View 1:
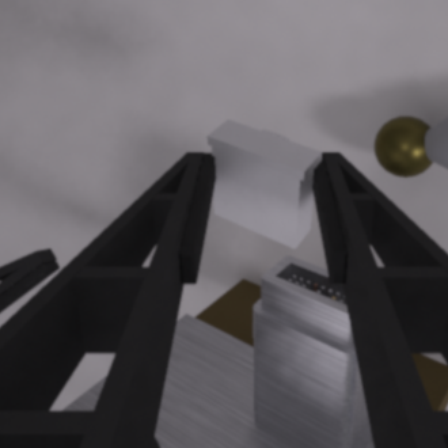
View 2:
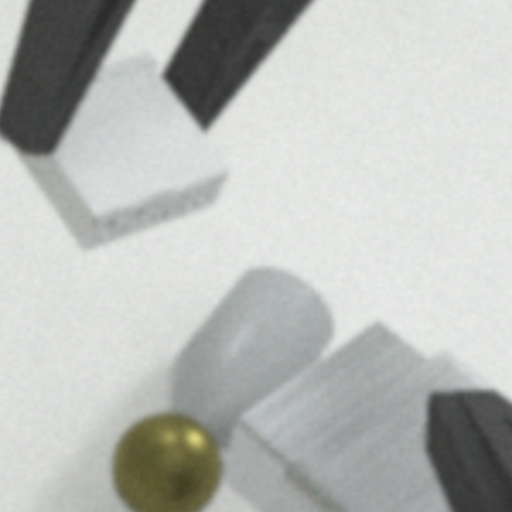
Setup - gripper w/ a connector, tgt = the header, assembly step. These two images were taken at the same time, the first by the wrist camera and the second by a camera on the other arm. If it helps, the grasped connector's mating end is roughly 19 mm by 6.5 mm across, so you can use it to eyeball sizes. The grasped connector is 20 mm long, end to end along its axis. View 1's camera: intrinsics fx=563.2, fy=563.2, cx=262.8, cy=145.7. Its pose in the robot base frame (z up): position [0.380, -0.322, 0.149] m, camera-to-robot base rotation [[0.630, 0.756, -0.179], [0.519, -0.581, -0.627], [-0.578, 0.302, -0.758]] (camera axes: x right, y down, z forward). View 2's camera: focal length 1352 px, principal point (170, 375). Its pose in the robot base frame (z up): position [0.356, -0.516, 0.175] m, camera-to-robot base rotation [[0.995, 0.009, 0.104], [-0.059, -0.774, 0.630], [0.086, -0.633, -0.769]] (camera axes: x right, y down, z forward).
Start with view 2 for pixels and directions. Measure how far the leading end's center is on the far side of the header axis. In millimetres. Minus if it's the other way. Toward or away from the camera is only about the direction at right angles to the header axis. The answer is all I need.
-15.9
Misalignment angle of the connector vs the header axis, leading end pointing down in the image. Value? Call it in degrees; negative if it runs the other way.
13
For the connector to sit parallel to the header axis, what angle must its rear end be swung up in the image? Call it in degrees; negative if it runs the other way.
-13
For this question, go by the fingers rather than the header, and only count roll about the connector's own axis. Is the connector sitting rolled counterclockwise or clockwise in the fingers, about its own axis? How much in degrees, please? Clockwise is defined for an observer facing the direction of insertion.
31 degrees clockwise
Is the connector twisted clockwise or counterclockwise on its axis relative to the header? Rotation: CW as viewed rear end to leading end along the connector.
counterclockwise
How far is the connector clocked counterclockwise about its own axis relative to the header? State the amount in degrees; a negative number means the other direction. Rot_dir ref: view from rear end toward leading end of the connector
4
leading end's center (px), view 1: (261, 222)
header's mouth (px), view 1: (317, 282)
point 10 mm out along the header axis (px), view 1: (318, 246)
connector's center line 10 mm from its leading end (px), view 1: (262, 184)
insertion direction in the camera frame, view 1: [0.00, 0.93, 0.37]
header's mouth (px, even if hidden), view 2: (302, 399)
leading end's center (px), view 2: (159, 211)
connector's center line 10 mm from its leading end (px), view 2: (113, 149)
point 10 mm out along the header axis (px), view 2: (243, 349)
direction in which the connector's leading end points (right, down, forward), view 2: [0.54, 0.77, -0.34]
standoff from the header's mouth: 22.4 mm
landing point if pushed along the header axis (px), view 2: (298, 325)
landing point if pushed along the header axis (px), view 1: (261, 312)
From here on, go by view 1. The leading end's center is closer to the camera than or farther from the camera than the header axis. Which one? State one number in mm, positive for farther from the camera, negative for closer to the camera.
-11.6
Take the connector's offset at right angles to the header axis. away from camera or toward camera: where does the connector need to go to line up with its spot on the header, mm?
away from camera, 11.6 mm
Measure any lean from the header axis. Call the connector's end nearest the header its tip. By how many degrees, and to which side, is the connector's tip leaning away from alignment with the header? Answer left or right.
2 degrees, left
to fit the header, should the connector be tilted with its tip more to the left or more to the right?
right
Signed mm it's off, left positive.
12.5 mm
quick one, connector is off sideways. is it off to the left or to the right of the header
to the left
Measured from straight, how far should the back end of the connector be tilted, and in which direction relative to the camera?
13°, away from the camera
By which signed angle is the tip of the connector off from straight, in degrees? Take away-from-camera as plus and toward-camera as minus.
+13°
